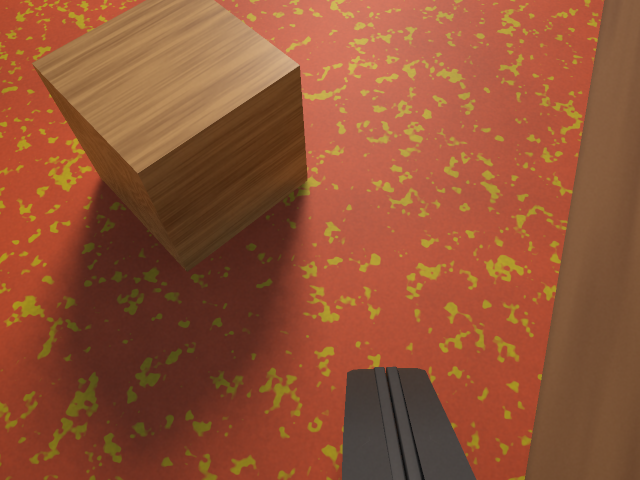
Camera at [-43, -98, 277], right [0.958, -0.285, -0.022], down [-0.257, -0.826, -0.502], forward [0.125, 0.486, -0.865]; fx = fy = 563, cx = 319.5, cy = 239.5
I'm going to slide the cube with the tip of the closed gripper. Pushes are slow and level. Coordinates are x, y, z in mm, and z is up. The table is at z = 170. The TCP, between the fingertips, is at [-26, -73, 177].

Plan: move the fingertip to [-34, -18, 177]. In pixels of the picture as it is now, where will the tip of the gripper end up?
[265, 158]

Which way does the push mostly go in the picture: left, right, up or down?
up

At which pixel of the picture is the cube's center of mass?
[186, 128]

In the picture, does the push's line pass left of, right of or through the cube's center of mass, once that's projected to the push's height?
Right of it

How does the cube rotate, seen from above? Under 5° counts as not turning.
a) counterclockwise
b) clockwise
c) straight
a

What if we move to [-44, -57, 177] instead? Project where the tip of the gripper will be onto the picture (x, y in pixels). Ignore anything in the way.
[262, 325]

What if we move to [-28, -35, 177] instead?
[315, 211]
